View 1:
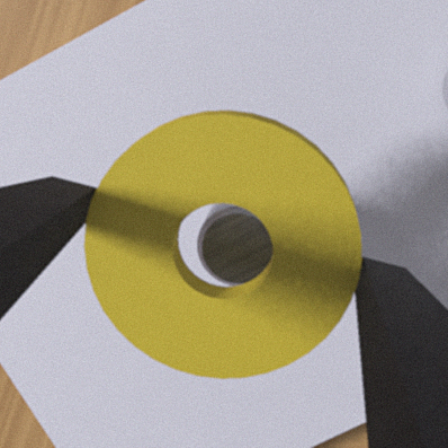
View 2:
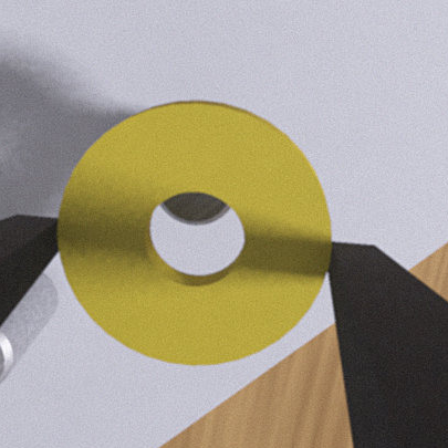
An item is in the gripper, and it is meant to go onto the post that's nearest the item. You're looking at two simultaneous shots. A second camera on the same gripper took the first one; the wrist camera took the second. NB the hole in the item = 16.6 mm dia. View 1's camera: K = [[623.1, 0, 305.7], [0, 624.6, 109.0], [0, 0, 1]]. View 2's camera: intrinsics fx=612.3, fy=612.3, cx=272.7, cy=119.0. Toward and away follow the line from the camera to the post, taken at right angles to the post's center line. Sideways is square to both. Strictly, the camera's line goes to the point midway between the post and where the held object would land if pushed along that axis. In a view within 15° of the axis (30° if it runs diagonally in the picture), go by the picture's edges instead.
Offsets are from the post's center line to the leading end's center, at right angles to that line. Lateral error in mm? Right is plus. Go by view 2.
3.6 mm
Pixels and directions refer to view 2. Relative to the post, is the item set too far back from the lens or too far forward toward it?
Too far back from the lens, 4.0 mm.
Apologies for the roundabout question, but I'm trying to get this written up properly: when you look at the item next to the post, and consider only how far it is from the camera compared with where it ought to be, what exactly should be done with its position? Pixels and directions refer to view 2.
Move it closer to the camera
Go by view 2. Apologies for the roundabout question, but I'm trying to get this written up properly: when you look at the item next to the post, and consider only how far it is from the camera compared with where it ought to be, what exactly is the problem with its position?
It's too far from the camera
